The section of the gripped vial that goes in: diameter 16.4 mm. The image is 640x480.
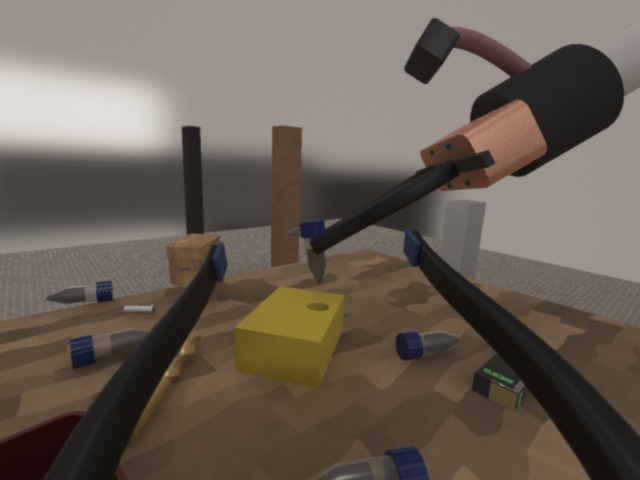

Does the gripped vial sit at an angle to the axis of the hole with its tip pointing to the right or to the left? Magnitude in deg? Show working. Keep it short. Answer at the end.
Tip at (319, 283)
50 mm back along its center line: (312, 224)
If it were straight, that would be at (322, 224)
The difference has a component of 10.2 px to the left
At about 1.24 px/mm, that's 10.2 / 1.24 = 8.2 mm
Its rear end leans asin(8.2 / 50) = 9° that way, so its tip points to the right
Answer: right, 9 degrees
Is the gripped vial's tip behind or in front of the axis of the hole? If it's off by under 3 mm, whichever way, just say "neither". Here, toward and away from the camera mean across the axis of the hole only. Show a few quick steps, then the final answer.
Tip at (319, 283), hole at (318, 305)
Gap along the axis ≈ 13.4 mm
Pushed straight in, it lands at (319, 298)
Its miss has a component of 7.0 px away from the viewer
Scale that way ≈ 0.49 px/mm
Offset = 7.0 / 0.49 = 14.3 mm
Answer: behind
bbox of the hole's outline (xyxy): [307, 301, 329, 310]
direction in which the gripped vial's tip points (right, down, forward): [0.12, 0.99, 0.12]
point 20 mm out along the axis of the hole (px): (319, 282)
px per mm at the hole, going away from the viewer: 0.5
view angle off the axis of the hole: 66 degrees
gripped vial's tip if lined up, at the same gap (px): (319, 290)
